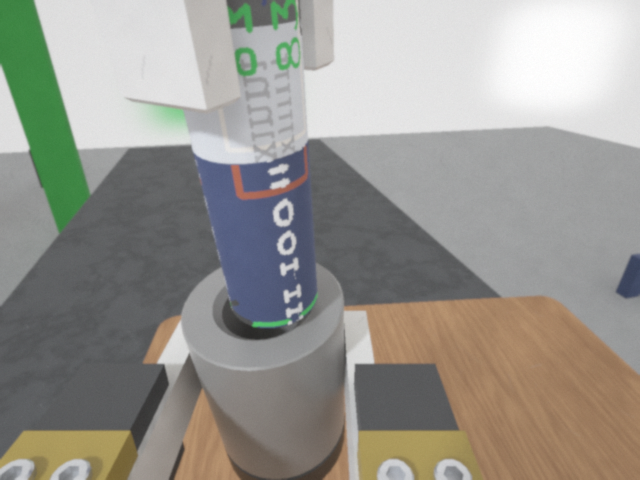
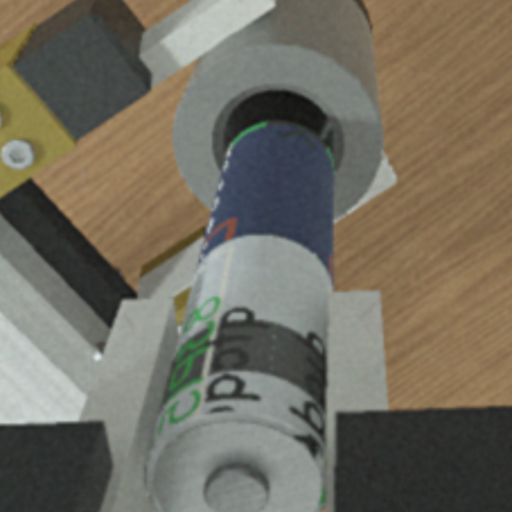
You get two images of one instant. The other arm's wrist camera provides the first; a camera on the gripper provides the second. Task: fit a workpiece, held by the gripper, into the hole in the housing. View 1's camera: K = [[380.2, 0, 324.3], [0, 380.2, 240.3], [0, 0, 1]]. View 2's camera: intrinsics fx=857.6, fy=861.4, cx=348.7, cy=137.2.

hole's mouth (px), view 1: (263, 301)
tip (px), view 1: (274, 296)
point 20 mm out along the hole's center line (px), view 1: (250, 224)
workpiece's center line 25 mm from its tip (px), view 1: (259, 191)
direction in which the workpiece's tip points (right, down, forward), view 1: [0.03, 0.82, 0.58]
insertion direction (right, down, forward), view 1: [0.03, 0.82, 0.58]
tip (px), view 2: (279, 170)
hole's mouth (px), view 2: (278, 145)
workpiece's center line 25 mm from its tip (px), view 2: (268, 255)
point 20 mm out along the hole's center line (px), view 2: (269, 206)
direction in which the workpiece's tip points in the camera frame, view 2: [-0.01, -0.44, 0.90]
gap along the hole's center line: 3 mm
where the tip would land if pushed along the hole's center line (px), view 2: (280, 162)
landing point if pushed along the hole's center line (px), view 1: (276, 305)

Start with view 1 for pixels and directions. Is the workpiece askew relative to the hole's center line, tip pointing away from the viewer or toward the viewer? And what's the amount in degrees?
0.0 degrees

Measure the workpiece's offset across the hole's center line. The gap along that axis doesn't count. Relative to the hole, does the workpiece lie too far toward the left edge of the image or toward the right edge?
It lies too far toward the right edge.
